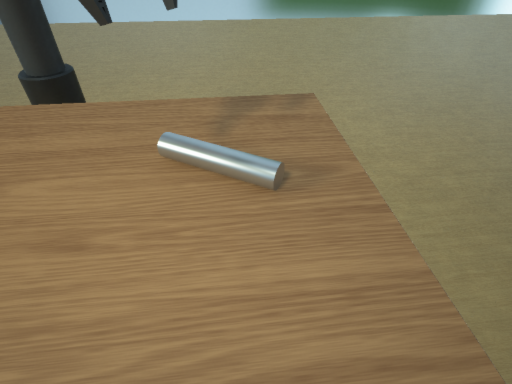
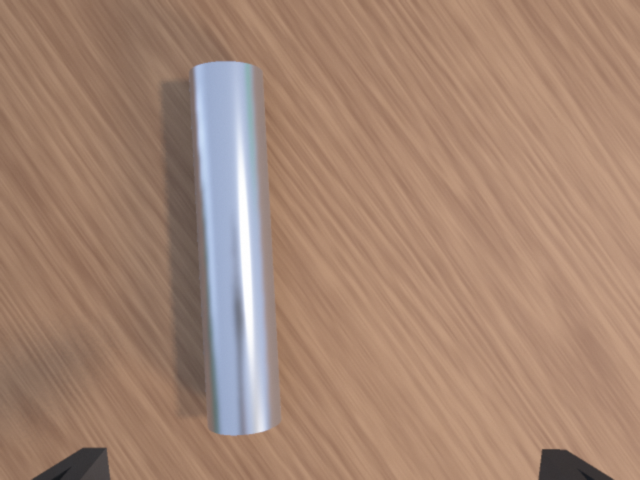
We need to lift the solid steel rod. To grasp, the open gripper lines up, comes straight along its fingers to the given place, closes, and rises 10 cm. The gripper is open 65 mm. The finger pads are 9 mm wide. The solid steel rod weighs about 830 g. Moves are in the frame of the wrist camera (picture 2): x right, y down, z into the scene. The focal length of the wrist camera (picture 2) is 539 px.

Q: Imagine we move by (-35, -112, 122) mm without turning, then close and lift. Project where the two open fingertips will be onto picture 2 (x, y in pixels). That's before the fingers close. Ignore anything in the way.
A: (143, 38) and (315, 38)

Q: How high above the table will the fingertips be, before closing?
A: 37 mm

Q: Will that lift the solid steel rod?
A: No.

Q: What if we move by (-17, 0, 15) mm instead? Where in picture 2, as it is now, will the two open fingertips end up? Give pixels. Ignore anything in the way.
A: (46, 439) and (409, 440)

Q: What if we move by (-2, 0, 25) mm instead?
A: (146, 420) and (476, 421)

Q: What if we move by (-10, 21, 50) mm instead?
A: (148, 472) and (413, 473)

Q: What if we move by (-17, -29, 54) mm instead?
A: (127, 267) and (385, 267)

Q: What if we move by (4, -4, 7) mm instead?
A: (153, 432) and (546, 433)

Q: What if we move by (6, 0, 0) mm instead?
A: (147, 474) and (576, 476)
